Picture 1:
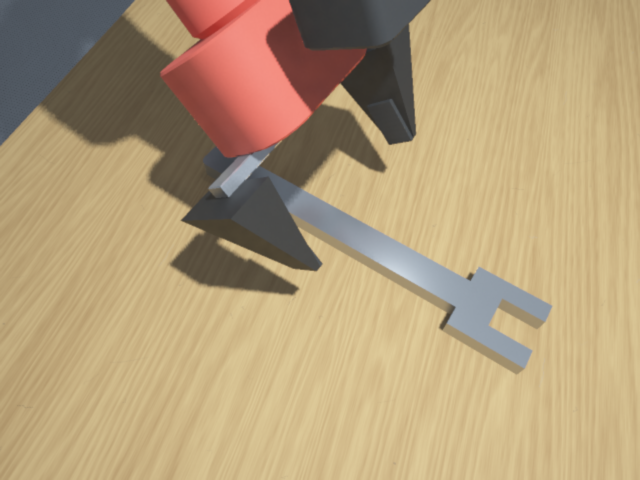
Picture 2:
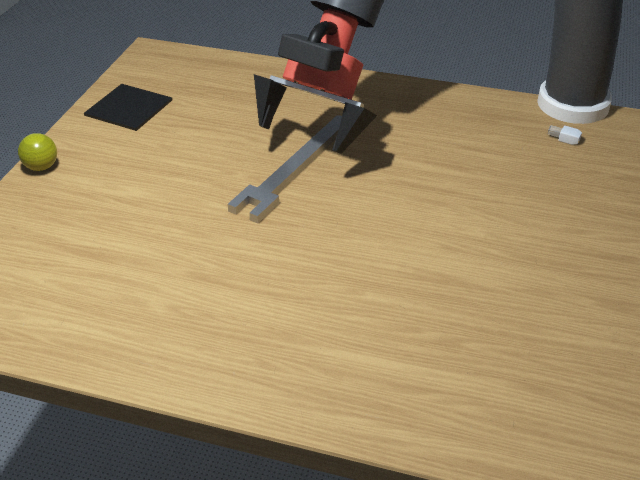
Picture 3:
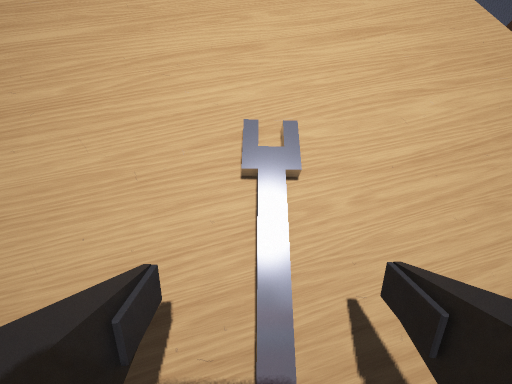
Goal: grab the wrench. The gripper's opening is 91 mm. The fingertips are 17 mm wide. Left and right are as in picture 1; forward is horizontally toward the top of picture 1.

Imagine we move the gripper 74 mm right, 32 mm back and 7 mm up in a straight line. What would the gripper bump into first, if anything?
Nothing
